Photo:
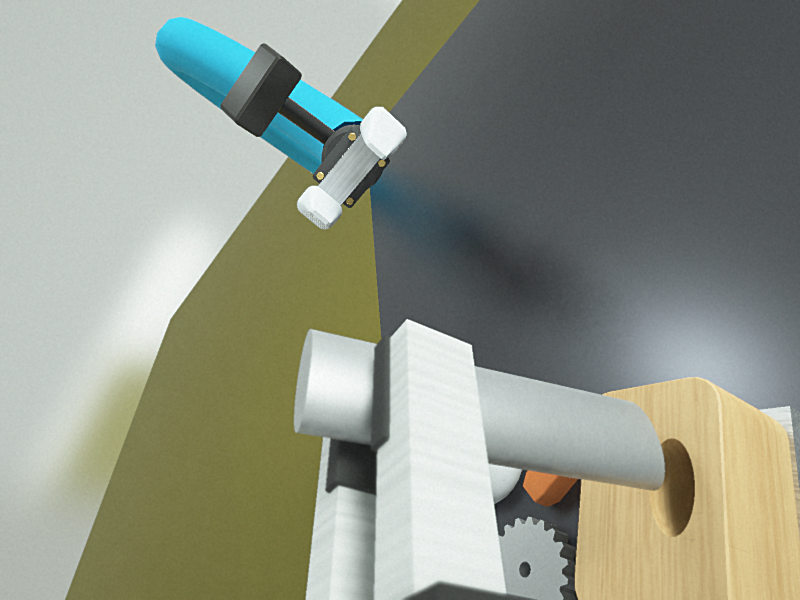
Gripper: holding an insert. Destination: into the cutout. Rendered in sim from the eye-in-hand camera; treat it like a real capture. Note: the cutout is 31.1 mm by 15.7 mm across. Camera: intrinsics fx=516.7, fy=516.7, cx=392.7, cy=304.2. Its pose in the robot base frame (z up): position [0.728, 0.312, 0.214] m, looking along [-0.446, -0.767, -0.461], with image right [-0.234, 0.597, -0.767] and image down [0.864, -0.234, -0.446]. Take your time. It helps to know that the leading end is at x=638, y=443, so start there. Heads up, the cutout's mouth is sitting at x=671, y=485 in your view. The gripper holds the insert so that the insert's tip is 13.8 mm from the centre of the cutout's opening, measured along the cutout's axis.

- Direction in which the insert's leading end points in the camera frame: [0.93, 0.23, 0.30]
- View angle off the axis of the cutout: 37°
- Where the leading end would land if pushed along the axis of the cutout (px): x=666, y=456
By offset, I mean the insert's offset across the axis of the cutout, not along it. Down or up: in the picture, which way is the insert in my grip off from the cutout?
up
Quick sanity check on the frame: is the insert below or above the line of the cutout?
Above
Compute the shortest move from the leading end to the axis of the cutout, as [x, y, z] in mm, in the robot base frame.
[9.4, 1.5, 0.2]
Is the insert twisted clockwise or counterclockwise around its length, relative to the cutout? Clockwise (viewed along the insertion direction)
Counterclockwise
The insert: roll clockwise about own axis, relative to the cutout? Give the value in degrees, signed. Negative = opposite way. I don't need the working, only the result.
-22
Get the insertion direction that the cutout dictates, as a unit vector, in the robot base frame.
[0.00, 0.13, -0.99]
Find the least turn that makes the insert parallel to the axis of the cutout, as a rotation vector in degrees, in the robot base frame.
[-8, -8, -1]
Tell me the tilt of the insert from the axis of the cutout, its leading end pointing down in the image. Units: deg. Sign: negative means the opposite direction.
-11
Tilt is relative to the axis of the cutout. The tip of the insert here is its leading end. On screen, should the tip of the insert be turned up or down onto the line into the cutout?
down
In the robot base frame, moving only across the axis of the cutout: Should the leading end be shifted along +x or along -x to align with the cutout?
+x
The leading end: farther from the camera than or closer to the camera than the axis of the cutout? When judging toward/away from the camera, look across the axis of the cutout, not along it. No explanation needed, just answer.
Farther
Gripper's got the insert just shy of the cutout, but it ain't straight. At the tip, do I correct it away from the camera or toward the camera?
Away
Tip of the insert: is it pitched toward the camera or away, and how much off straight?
Toward, 4°
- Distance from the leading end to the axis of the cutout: 9.5 mm
